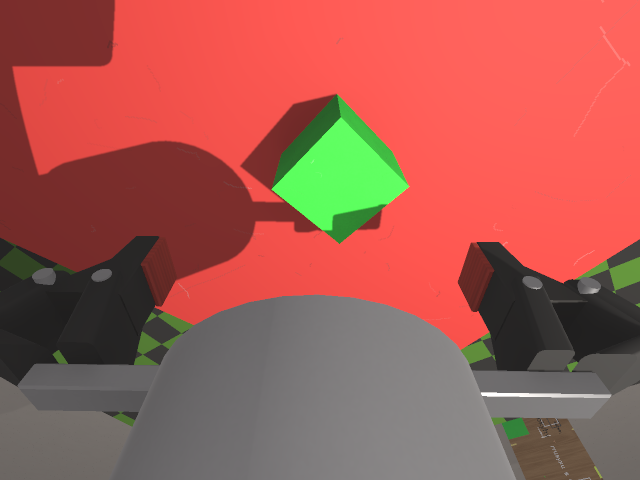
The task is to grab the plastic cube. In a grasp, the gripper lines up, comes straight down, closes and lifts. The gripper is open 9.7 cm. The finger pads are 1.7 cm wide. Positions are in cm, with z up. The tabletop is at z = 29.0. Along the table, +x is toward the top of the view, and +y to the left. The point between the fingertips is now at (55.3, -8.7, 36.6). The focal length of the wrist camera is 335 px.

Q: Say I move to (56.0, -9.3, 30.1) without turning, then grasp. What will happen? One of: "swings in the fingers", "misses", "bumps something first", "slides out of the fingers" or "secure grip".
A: secure grip

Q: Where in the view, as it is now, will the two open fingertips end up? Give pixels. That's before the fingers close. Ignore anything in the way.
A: (232, 161) and (434, 165)
